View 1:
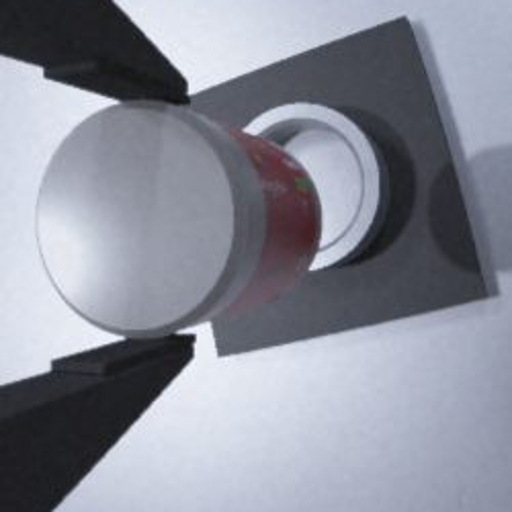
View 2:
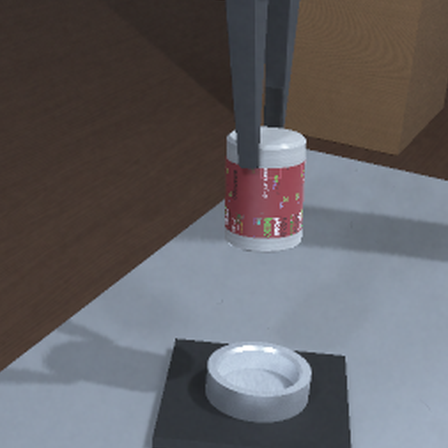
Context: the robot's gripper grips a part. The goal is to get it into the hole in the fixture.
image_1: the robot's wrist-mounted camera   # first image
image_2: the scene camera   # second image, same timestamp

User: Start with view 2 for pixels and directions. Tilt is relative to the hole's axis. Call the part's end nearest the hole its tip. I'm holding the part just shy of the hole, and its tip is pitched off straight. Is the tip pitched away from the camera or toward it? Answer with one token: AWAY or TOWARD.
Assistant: TOWARD
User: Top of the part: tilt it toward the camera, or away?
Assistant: Toward
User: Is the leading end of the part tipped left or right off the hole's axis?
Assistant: Right
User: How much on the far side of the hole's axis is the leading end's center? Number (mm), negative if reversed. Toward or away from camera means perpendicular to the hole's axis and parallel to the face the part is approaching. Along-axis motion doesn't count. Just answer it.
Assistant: +20
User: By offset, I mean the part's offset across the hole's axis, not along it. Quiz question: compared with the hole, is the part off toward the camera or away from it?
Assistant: Away from it
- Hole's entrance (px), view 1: (297, 186)
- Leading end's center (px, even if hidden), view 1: (241, 221)
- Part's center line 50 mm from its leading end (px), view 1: (163, 219)
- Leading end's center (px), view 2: (262, 240)
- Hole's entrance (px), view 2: (259, 367)
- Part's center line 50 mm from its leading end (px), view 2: (265, 161)
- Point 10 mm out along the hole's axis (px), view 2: (261, 353)
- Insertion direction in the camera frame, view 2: [-0.10, 0.91, 0.40]
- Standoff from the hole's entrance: 77 mm
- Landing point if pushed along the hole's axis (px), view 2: (251, 350)
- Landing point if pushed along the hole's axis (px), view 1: (324, 233)
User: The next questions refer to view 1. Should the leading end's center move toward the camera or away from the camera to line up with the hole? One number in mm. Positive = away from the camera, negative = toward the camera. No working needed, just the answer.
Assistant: +15
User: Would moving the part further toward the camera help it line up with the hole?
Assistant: No
